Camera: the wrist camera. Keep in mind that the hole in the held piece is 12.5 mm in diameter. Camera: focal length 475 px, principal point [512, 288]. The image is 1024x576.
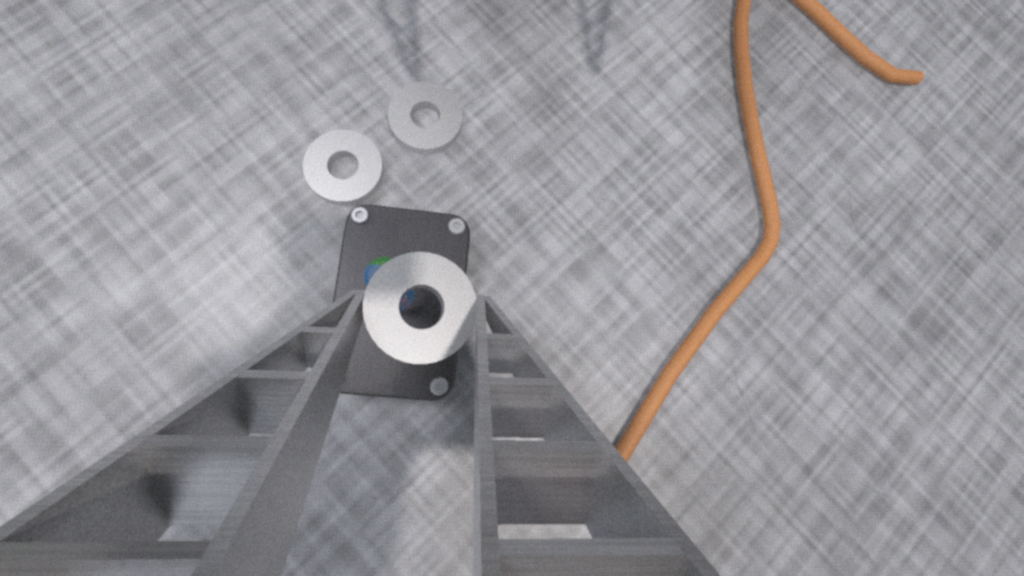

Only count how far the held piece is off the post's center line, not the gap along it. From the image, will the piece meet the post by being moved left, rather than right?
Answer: Yes
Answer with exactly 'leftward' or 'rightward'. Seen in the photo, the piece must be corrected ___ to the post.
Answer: leftward
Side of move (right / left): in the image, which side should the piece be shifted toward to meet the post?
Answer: Left
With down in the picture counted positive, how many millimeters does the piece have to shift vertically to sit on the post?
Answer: -10.4 mm
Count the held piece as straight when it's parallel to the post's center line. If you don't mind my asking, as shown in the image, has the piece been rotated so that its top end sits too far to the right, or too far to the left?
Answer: Its top end sits 10.6° too far to the right.
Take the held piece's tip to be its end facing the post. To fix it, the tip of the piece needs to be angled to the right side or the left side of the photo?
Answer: It needs to be angled to the right side.
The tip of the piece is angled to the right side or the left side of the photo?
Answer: It is angled to the left side.
